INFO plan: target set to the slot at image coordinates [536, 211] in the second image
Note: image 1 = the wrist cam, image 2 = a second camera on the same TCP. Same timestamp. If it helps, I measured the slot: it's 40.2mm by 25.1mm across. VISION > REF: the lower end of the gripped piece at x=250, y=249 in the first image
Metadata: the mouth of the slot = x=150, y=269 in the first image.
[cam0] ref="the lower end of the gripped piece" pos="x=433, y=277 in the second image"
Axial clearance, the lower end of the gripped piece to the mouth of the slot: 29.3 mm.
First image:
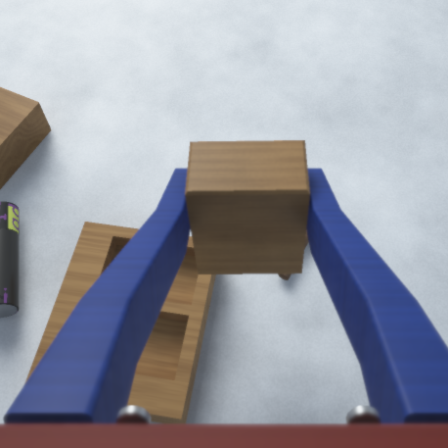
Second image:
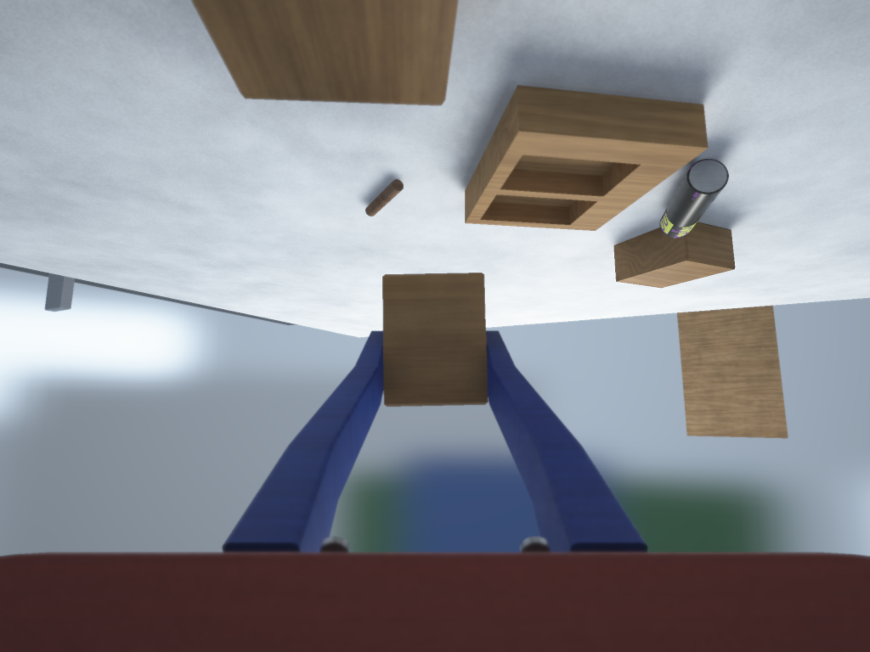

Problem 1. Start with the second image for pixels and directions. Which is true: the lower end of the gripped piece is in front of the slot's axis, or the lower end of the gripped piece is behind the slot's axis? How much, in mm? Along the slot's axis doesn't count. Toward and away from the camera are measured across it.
In front, 10 mm
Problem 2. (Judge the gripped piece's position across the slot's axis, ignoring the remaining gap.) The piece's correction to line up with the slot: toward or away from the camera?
Away
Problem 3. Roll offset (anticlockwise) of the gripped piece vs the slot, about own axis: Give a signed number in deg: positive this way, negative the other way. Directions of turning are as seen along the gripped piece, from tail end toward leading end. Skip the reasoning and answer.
+9
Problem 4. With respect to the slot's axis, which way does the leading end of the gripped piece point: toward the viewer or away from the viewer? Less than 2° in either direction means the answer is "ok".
Toward
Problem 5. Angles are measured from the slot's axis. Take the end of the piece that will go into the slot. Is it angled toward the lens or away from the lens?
Toward the lens
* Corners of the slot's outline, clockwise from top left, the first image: x=113, y=236, x=203, y=249, x=191, y=304, x=95, y=290
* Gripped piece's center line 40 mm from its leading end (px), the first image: x=247, y=180
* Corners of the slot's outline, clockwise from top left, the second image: x=496, y=194, x=597, y=201, x=570, y=225, x=480, y=219
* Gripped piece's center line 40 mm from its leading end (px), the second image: x=435, y=382
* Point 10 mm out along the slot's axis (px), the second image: x=537, y=234
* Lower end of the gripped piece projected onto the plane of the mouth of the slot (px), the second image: x=433, y=205
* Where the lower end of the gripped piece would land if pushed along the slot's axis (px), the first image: x=249, y=281
